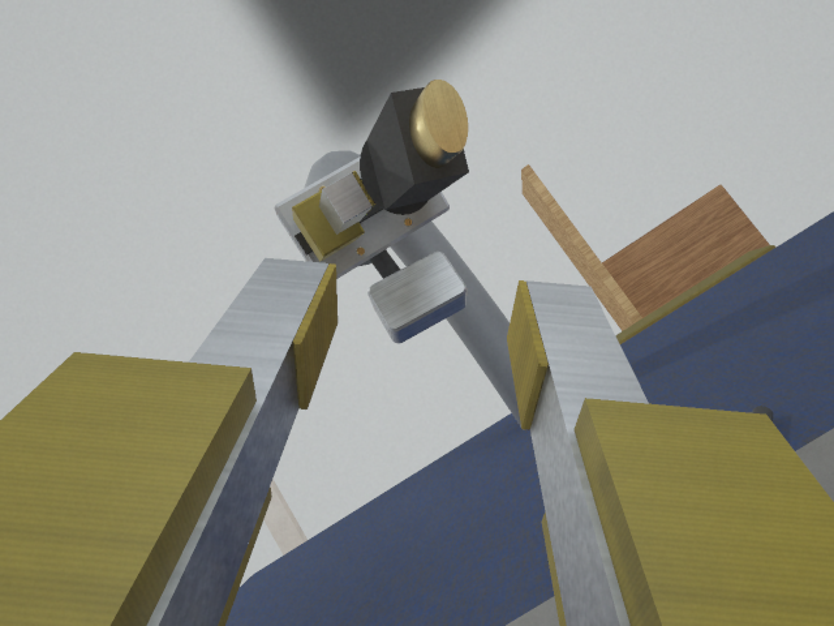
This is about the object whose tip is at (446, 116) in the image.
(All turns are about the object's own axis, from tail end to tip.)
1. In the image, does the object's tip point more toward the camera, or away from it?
toward
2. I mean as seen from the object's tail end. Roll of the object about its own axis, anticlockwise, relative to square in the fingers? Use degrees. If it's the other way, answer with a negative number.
17.0
